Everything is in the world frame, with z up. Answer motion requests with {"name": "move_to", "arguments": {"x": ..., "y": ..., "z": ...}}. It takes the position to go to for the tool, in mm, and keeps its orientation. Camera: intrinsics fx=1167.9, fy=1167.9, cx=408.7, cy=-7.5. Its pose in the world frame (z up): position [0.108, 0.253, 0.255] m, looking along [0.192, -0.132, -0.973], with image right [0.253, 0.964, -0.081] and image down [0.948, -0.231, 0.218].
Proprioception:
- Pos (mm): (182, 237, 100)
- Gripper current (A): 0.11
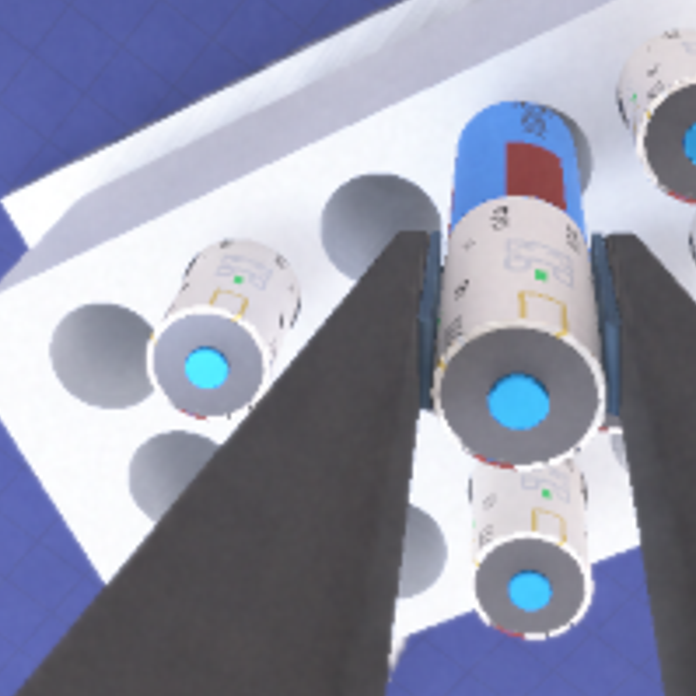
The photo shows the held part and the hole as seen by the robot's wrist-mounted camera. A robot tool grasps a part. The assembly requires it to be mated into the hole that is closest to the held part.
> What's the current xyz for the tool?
(182, 237, 100)
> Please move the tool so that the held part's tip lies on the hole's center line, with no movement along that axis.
{"name": "move_to", "arguments": {"x": 184, "y": 239, "z": 100}}
